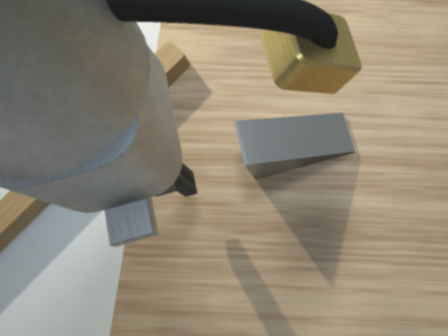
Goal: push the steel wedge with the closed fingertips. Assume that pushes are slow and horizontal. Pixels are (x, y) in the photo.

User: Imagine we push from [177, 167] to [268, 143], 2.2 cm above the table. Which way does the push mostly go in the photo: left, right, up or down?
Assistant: right

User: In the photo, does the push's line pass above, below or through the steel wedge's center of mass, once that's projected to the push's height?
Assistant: Through it

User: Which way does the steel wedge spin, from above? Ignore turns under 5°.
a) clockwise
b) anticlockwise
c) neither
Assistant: c
